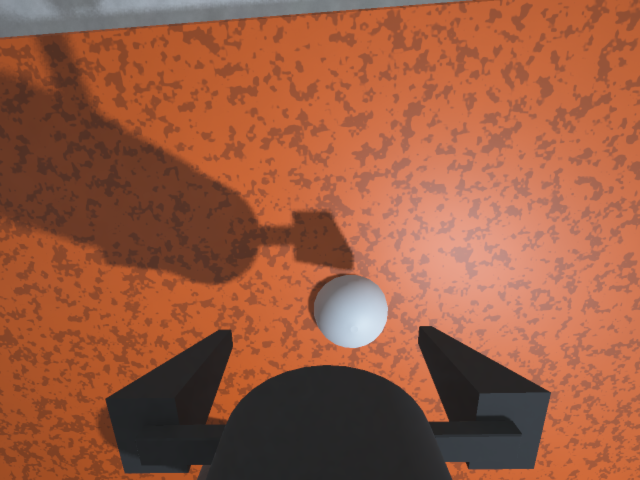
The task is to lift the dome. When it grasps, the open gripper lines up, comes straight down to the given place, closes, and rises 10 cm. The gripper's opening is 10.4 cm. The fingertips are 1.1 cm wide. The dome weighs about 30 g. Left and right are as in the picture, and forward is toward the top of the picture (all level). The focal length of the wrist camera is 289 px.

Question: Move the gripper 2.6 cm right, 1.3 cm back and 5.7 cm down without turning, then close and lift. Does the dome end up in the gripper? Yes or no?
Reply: Yes

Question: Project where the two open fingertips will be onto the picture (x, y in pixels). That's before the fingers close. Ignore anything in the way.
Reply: (289, 308) and (426, 305)

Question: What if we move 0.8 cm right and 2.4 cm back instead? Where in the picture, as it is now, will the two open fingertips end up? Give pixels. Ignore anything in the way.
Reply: (249, 374) and (428, 371)

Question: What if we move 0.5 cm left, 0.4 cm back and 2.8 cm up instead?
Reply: (205, 380) and (426, 376)

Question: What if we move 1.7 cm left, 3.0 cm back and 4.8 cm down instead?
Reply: (231, 335) and (371, 333)

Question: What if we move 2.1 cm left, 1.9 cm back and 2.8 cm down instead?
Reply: (215, 336) and (370, 334)
